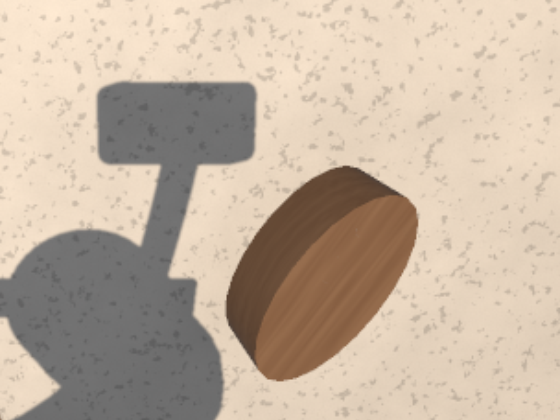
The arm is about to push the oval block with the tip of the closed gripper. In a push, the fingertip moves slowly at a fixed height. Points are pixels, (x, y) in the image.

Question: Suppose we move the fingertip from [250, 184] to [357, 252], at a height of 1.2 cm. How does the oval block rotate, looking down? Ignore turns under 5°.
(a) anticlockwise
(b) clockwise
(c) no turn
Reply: b
